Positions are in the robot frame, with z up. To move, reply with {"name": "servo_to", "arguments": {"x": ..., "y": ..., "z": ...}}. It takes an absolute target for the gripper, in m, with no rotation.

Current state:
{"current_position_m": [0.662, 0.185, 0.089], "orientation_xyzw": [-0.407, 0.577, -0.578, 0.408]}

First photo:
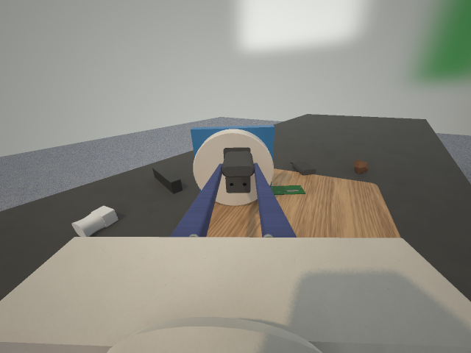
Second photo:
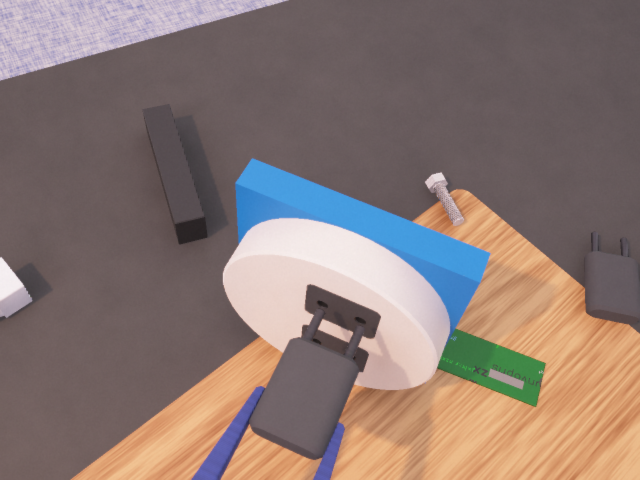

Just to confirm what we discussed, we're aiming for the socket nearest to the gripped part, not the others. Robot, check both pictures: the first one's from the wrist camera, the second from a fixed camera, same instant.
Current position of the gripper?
[0.662, 0.185, 0.089]

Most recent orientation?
[-0.407, 0.577, -0.578, 0.408]
